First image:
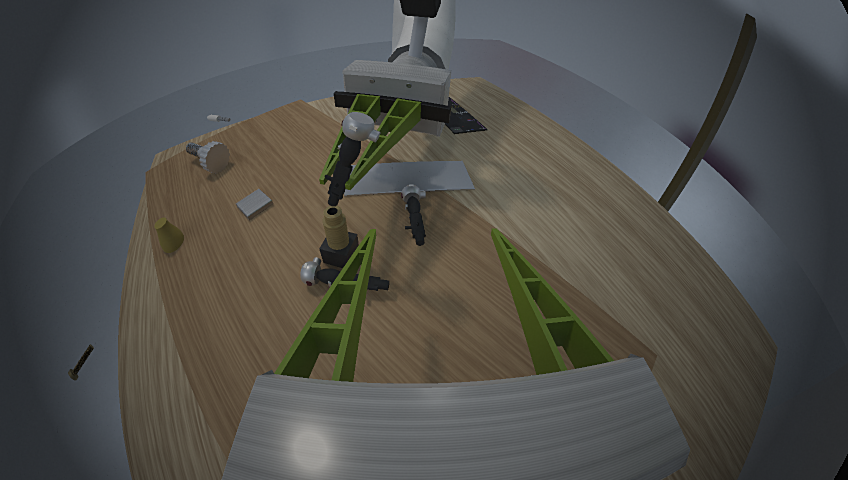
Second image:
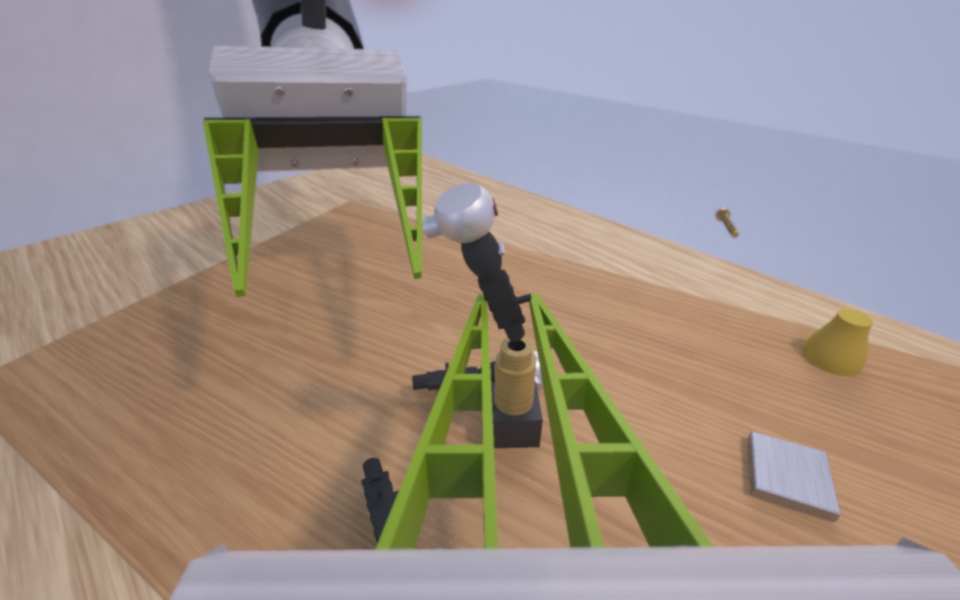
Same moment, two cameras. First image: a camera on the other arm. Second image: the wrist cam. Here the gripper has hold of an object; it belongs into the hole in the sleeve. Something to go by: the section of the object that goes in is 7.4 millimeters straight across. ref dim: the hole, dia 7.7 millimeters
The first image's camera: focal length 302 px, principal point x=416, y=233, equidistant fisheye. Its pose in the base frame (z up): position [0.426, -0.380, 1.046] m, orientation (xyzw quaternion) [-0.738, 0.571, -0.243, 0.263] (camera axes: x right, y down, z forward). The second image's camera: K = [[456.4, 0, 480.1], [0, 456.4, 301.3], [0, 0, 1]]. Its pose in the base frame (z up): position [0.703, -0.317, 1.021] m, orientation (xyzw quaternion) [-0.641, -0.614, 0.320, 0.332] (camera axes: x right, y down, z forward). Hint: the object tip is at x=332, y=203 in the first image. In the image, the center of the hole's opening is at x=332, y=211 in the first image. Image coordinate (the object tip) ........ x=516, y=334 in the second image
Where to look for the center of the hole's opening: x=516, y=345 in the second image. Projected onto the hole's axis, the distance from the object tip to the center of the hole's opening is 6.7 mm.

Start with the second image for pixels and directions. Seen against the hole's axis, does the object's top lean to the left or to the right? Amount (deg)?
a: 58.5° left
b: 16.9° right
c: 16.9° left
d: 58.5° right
c

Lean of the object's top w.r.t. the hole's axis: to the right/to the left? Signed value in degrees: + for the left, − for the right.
16.9

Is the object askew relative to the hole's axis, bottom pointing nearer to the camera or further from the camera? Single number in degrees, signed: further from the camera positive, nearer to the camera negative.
12.6

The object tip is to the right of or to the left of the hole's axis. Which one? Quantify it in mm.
0.4 mm left

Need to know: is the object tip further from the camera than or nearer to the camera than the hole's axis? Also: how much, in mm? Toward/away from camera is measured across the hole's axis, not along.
1.4 mm nearer

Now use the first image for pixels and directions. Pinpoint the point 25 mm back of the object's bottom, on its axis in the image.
x=341, y=174

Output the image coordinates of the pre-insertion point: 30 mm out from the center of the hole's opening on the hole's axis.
x=326, y=177

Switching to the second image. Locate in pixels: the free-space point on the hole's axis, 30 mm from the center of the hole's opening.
x=520, y=283

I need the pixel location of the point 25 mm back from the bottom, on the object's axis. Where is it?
x=498, y=292

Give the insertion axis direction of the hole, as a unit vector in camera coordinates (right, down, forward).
[0.00, 0.82, 0.57]

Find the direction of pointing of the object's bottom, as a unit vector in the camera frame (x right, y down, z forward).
[0.31, 0.66, 0.68]

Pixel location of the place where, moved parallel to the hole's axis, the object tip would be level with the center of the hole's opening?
x=515, y=347

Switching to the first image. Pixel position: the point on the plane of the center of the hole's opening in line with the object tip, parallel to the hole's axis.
x=333, y=210
